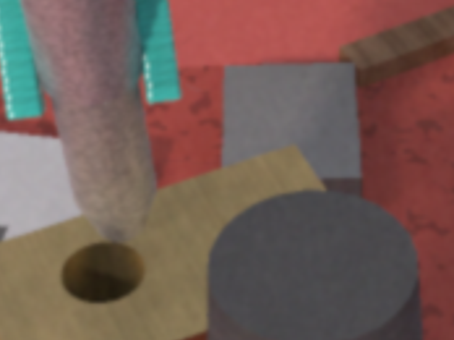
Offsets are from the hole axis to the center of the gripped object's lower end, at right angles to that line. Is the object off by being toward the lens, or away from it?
Away from the lens, 4.5 mm.

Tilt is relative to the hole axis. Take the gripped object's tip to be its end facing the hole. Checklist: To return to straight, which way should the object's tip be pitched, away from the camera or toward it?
The tip should be pitched 2.0° toward the camera.

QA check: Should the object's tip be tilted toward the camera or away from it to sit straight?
The tip should be tilted 2.0° toward the camera.

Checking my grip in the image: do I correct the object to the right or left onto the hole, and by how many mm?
Left, 4.3 mm

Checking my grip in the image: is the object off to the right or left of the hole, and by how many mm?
Right, 4.3 mm

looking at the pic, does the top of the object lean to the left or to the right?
left
